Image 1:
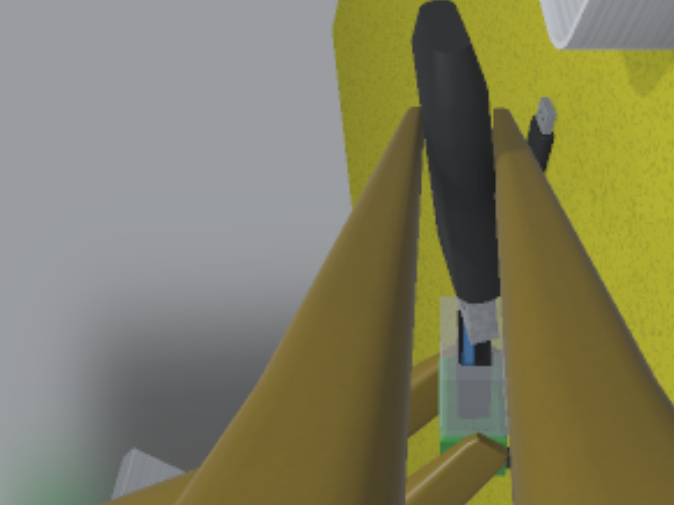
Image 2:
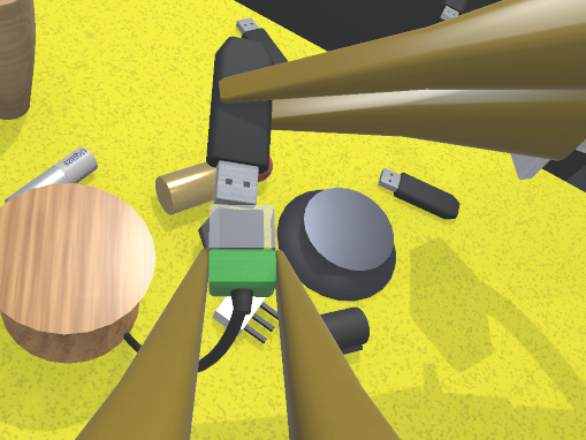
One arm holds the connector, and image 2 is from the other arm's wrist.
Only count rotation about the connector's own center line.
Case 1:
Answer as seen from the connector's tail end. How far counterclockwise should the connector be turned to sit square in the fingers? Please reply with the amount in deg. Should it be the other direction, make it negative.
-13
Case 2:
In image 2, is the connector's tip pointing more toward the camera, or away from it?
Toward
